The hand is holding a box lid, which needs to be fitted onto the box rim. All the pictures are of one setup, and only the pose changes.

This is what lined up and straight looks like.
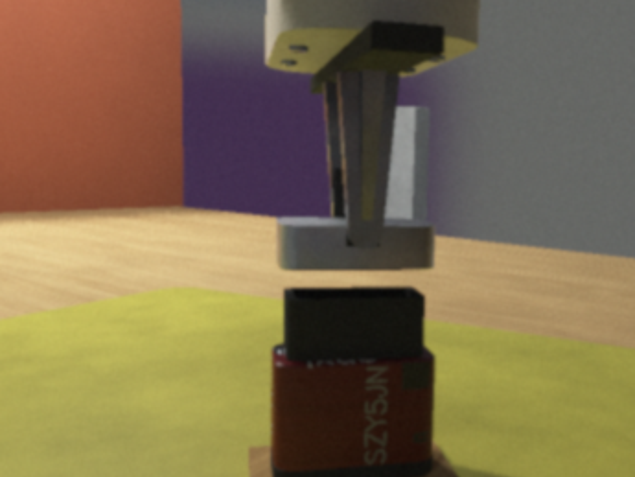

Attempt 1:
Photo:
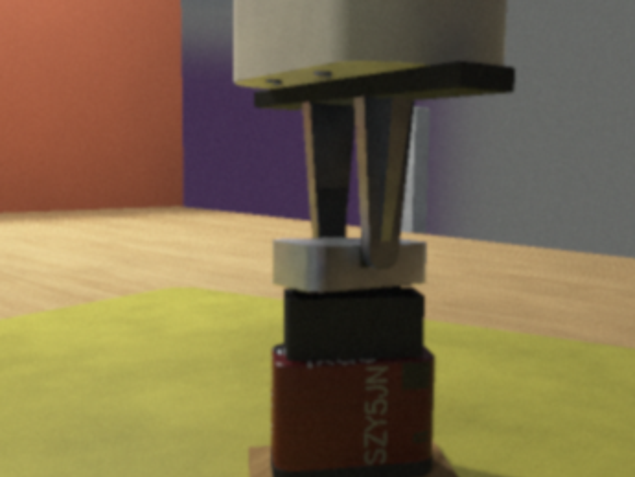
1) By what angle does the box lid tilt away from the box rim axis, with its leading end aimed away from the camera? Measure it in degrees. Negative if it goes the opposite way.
-2
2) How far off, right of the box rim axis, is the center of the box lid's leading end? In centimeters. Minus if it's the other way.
-0.08
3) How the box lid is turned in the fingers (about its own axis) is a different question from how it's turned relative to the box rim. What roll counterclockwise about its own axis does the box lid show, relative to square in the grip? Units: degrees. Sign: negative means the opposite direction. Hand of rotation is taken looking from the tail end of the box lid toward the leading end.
11
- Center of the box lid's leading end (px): [351, 283]
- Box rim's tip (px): [353, 292]

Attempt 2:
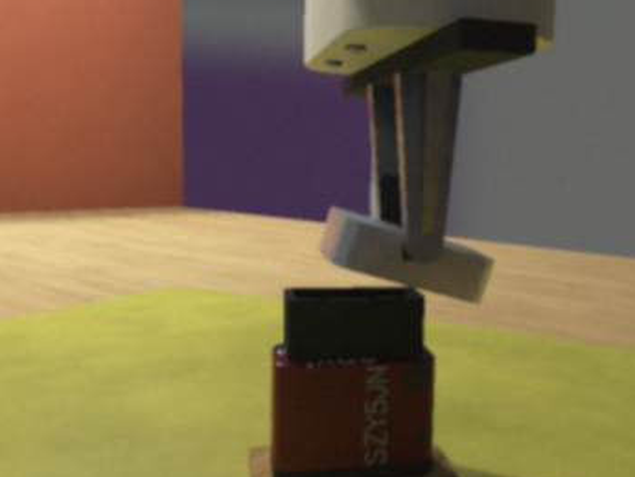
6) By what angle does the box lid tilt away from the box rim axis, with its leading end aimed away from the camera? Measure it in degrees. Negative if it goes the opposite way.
-1
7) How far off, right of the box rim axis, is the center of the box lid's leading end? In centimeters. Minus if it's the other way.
1.31
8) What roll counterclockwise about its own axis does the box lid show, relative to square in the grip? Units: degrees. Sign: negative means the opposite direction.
2
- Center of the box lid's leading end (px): [399, 277]
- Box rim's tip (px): [353, 292]

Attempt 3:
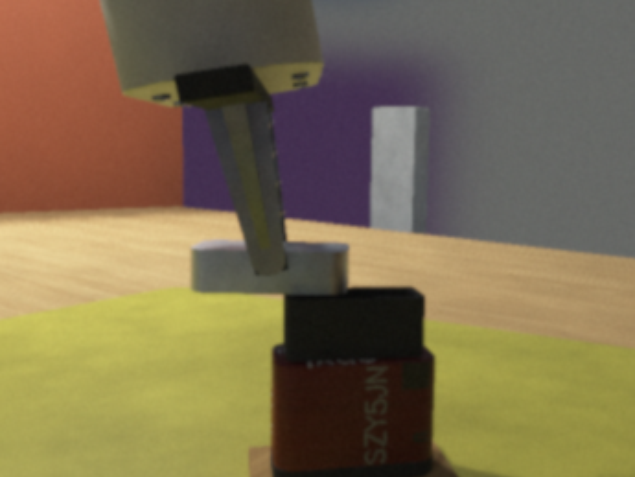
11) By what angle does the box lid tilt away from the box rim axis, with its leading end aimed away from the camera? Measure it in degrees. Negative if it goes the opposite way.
0
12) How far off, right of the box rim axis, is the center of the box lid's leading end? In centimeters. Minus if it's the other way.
-2.45
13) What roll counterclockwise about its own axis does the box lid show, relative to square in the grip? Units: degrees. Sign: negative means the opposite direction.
-6
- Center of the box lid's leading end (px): [273, 287]
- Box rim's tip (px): [353, 292]

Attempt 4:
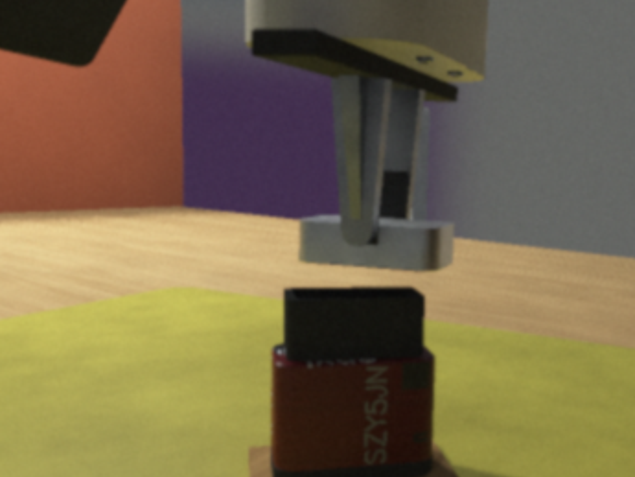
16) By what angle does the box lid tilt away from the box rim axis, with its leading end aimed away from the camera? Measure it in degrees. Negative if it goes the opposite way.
0
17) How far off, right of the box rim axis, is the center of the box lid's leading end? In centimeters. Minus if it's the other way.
0.68
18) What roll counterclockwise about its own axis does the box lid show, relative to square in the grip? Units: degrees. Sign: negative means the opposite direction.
0
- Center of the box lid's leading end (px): [376, 262]
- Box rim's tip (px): [353, 292]

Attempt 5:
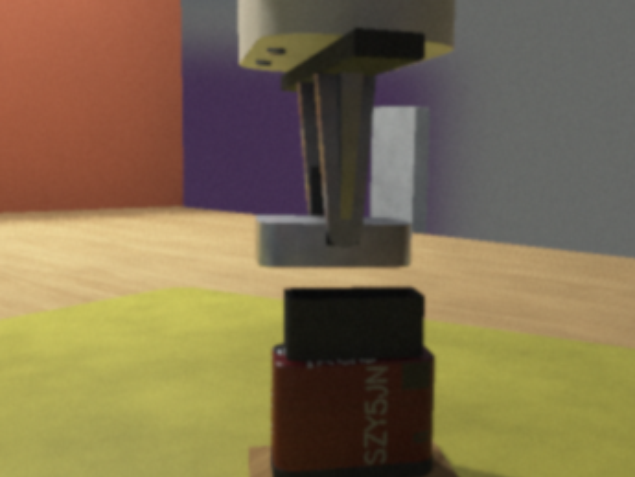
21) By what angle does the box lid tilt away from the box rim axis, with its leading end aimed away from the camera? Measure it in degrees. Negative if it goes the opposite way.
0
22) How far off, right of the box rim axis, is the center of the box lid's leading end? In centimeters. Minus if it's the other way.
-0.67
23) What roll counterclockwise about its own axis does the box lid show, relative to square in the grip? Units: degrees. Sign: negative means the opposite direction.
-2
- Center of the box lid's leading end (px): [332, 261]
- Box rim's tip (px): [353, 292]

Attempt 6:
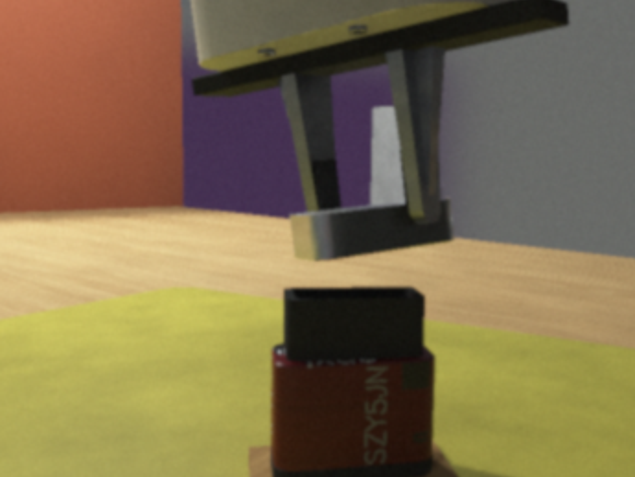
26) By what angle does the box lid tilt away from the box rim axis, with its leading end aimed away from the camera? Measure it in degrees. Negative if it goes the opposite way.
-2
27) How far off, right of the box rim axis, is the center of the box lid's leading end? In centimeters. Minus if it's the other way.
0.63
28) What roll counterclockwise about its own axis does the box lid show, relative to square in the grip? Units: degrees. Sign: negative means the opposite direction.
-27
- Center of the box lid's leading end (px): [375, 249]
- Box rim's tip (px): [353, 292]

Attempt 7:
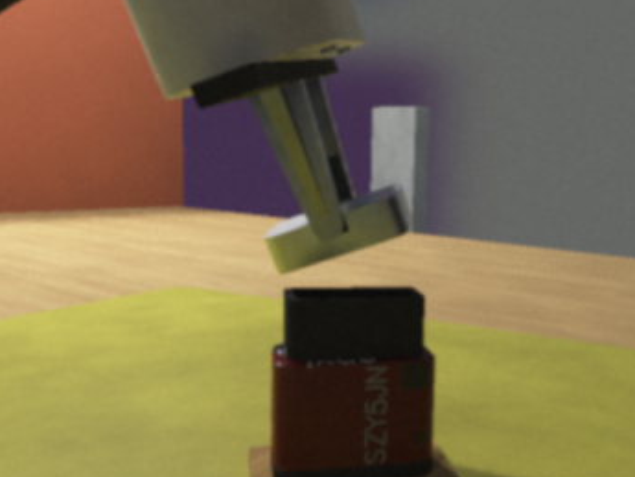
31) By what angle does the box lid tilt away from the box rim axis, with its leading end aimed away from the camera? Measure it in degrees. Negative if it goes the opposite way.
5
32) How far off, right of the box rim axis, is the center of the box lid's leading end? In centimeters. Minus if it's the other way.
-0.23
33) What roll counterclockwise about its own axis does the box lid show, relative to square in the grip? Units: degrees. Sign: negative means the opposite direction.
0
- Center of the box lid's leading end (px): [347, 246]
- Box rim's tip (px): [353, 292]
